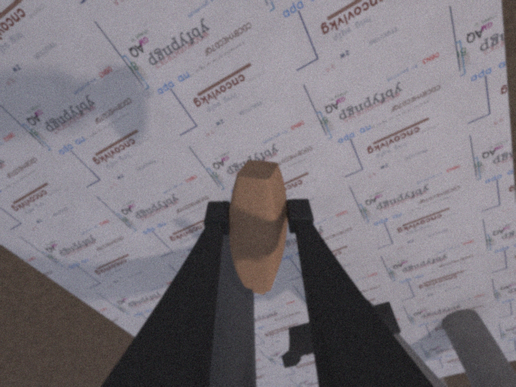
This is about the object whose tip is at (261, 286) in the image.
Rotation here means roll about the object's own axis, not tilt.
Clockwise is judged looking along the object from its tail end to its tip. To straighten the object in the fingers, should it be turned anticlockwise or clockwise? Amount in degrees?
Anticlockwise, 18.1 degrees
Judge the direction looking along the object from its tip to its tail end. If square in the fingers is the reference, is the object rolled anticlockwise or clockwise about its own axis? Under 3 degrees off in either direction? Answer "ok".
Anticlockwise
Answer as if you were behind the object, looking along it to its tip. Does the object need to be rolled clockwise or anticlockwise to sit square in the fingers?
Anticlockwise
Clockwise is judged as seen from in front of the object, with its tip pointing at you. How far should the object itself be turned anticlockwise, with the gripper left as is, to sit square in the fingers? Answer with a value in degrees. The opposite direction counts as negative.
-18.1
